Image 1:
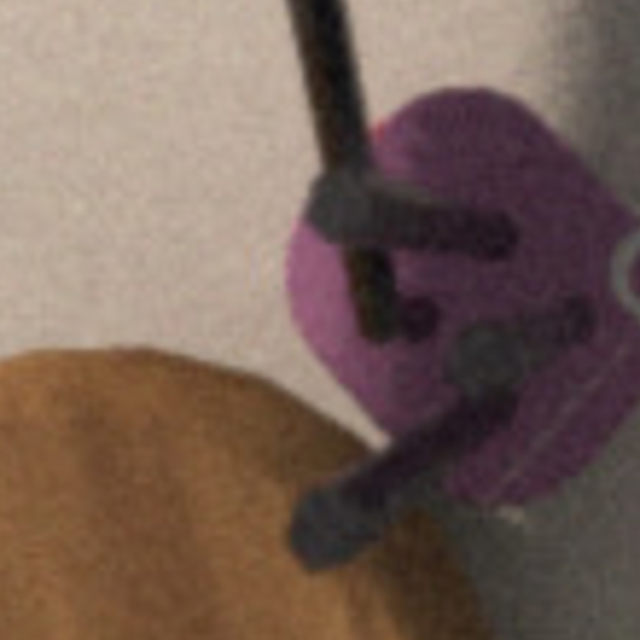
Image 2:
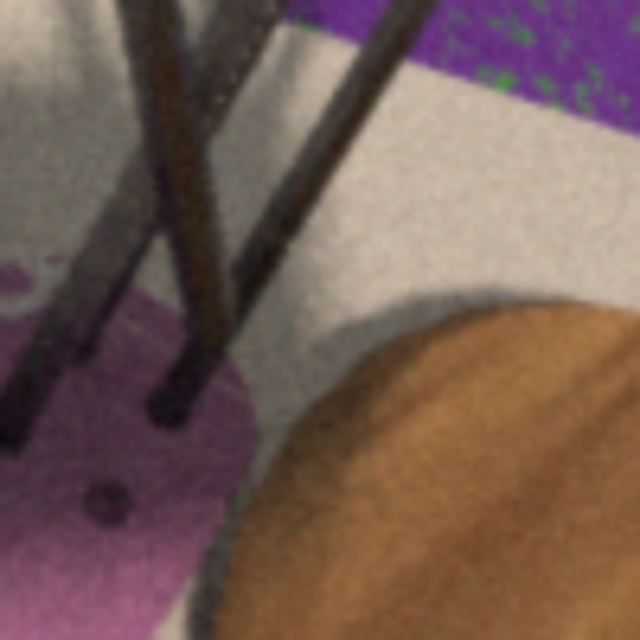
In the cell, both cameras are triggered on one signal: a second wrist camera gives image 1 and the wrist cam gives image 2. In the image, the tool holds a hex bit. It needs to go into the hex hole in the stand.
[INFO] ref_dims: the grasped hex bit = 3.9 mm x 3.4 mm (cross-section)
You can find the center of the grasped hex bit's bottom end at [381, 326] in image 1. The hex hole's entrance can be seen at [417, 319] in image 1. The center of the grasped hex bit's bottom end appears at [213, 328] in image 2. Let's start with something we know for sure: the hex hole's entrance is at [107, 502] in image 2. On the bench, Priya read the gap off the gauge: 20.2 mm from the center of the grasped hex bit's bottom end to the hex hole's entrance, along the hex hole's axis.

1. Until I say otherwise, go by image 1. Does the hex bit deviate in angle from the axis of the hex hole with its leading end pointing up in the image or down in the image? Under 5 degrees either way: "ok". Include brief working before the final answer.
Leading end at [381, 326]
30 mm back along its center line: [336, 98]
If it were straight, that would be at [304, 340]
The difference has a component of 244.1 px up in the image
At about 16.04 px/mm, that's 244.1 / 16.04 = 15.2 mm
Its back end leans asin(15.2 / 30) = 30° that way, so its leading end points down in the image
So: Down
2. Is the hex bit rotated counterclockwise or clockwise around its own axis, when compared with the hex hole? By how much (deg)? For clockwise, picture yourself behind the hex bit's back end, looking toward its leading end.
Unclear from this view: probably between 3 degrees clockwise and 29 degrees counterclockwise. I'd look again from closer, or from another side.
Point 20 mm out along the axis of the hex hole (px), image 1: [382, 325]
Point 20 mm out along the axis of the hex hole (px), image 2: [211, 330]
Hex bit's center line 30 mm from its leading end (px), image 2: [162, 77]
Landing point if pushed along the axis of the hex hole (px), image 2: [108, 502]
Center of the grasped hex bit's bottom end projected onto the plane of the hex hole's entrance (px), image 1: [417, 320]
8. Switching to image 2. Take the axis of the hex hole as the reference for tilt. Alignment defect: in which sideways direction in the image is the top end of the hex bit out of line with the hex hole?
Left
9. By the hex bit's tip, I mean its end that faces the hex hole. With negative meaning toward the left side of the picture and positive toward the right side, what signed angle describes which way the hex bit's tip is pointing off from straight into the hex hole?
+22°
